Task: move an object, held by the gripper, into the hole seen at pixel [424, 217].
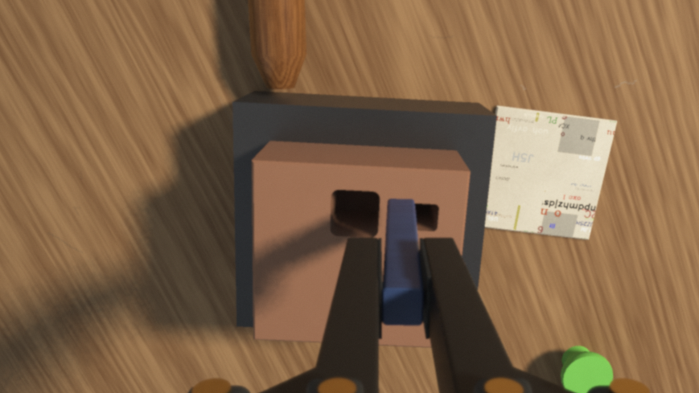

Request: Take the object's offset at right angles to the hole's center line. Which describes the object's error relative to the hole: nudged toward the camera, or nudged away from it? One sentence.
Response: It's nudged toward the camera.
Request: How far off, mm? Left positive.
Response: 6.5 mm
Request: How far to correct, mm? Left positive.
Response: -6.5 mm
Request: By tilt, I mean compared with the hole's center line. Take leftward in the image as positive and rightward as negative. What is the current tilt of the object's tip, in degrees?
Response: -2°
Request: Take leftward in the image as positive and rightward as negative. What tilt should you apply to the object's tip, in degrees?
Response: 2°
